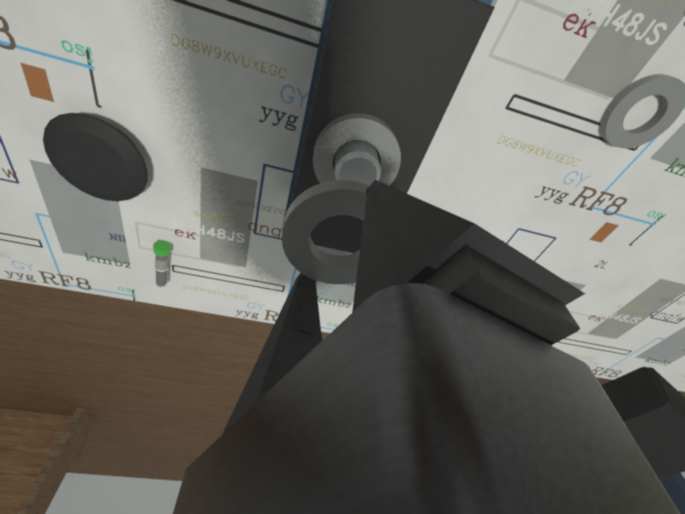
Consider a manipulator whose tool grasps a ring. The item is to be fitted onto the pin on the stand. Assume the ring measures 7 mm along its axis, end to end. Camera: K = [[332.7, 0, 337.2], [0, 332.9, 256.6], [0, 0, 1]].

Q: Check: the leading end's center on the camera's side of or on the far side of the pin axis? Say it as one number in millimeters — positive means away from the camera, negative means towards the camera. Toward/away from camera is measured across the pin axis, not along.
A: 1
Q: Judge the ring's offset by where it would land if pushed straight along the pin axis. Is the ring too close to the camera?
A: No.
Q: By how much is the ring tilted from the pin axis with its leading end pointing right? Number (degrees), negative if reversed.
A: -2
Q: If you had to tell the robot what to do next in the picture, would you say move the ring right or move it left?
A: I'd say move it right.
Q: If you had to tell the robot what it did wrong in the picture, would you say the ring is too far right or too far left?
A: I'd say it's too far left.
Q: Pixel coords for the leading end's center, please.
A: (340, 231)
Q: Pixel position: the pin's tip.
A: (357, 175)
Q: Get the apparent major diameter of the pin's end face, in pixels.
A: 38 px
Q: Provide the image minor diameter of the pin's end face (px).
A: 34 px
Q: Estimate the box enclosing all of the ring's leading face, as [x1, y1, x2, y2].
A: [283, 179, 398, 272]
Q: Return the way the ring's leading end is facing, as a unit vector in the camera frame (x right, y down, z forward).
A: [-0.03, -0.65, 0.76]
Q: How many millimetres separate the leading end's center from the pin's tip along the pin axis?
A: 41 mm
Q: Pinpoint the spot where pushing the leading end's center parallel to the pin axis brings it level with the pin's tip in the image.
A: (340, 178)
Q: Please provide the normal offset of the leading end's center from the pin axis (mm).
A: 8 mm
